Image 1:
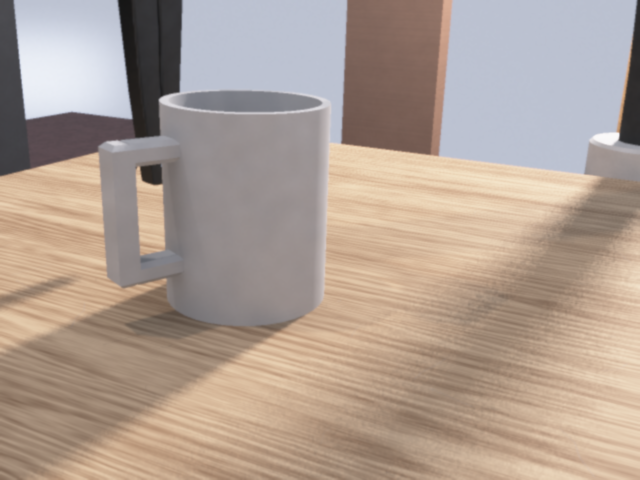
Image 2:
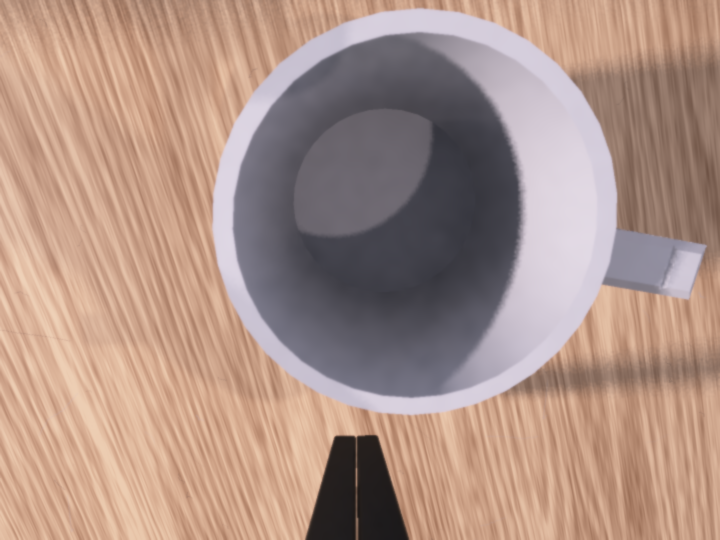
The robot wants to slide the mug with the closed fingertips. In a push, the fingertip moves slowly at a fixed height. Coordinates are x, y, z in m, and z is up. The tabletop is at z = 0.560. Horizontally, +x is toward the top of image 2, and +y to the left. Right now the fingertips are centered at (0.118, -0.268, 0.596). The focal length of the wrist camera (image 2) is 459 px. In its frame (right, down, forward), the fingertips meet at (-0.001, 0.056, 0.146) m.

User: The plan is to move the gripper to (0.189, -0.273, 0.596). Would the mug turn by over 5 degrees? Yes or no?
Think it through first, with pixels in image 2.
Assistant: The push goes from (356, 447) to (374, 221).
In image 2, it goes mostly up.
The center of mass is at (414, 214).
The push's line passes left of the center of mass.
Pushing up, left of the center of mass, turns it clockwise.
Answer: Yes
